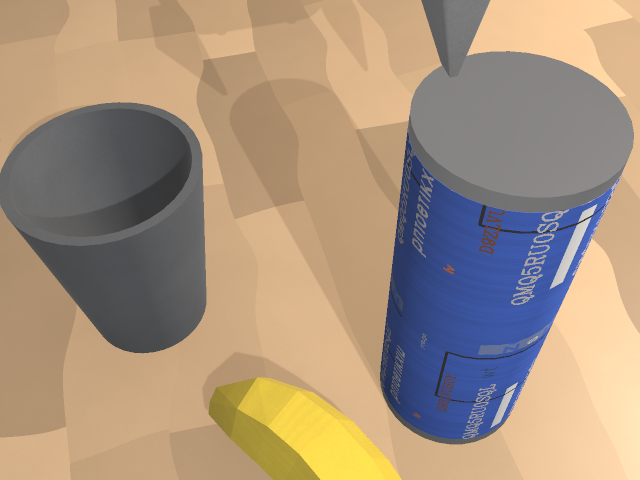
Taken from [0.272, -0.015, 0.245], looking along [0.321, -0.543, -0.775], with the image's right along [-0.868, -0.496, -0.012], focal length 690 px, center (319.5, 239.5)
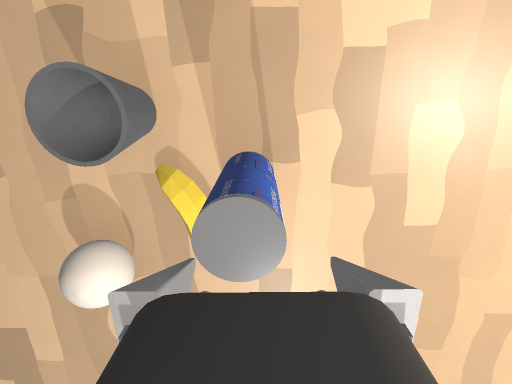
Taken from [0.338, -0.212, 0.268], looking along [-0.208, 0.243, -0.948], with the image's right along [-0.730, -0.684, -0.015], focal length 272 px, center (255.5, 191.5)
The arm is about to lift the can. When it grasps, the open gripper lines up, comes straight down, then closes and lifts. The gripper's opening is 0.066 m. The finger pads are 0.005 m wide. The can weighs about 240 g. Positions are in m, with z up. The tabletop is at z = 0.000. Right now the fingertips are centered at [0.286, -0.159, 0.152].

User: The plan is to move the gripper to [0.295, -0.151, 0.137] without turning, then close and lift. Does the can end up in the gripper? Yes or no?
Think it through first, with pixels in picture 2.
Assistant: Open fingertips: [178, 244] and [300, 242]
Their height above the table: 0.137 m
Way in: clear.
Between the pads: nothing. They close 0.003 m short of it.
Answer: No
